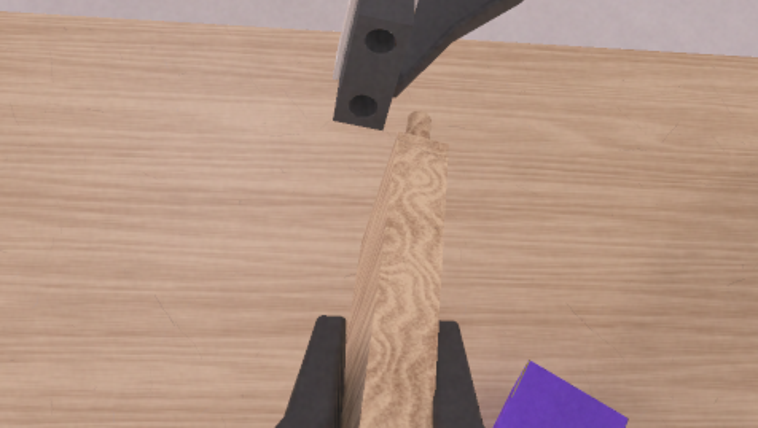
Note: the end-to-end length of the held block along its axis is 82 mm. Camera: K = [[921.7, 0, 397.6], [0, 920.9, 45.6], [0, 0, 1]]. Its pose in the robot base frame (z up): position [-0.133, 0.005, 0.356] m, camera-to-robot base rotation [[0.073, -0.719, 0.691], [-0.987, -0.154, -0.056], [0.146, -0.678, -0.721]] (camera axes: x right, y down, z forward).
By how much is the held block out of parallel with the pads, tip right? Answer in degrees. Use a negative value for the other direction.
3
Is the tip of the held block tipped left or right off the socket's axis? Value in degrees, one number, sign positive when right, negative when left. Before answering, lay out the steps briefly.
Tip at x=408, y=149
50 mm back along its center line: x=388, y=326
If it were straight, that would be at x=398, y=338
The difference has a component of 10.8 px left
At about 5.59 px/mm, that's 10.8 / 5.59 = 1.9 mm
Its back end leans asin(1.9 / 50) = 2° that way, so its tip points right
=> 2
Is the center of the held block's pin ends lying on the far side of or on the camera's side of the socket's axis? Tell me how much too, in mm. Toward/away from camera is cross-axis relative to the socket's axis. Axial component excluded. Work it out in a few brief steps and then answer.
Tip at x=408, y=149, socket at x=371, y=75
Gap along the axis ≈ 0.7 mm
Pushed straight in, it lands at x=408, y=146
Its miss has a component of 68.1 px away from the camera
Scale that way ≈ 3.5 px/mm
Offset = 68.1 / 3.5 = 19.5 mm
=> 19.5 mm to the far side
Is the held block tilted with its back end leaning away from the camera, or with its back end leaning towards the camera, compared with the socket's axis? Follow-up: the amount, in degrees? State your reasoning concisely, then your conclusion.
If it were straight, the held block would be seen about 43° from end-on
It's seen about 39° from end-on
Its back end leans 43 - 39 = 4° towards the camera, so its tip points away from the camera
=> 4° towards
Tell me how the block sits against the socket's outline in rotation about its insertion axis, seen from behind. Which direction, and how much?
Clockwise, 2 degrees
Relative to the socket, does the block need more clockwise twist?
No.
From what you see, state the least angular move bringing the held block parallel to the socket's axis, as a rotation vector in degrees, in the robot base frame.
[0, -3, 2]
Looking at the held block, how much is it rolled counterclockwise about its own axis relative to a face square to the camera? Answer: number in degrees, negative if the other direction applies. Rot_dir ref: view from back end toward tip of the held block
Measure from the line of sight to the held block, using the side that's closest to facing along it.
-10
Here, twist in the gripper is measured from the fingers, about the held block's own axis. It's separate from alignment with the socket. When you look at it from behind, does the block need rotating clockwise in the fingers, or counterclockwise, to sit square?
counterclockwise
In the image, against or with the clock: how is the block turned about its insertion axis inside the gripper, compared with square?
with the clock
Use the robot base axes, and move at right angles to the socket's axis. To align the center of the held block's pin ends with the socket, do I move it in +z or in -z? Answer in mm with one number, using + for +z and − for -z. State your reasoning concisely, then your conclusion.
Move right ≈ -9.4 mm, along [0.02, -1.00, 0.09]
Move away from the camera ≈ -19.5 mm, along [-0.17, -0.09, -0.98]
z: -9.4 × 0.09 + -19.5 × -0.98 = 18.3 mm
=> 18.3
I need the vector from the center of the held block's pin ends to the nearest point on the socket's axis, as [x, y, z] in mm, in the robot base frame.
[3.2, 11.1, 18.3]
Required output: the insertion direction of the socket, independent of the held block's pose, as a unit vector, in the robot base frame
[0.98, 0.00, -0.17]
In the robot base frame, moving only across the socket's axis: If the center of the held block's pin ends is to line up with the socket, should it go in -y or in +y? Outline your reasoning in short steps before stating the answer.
Move right ≈ -9.4 mm, along [0.02, -1.00, 0.09]
Move away from the camera ≈ -19.5 mm, along [-0.17, -0.09, -0.98]
y: -9.4 × -1.0 + -19.5 × -0.09 = 11.2 mm
=> +y
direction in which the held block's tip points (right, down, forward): [0.08, -0.54, 0.84]
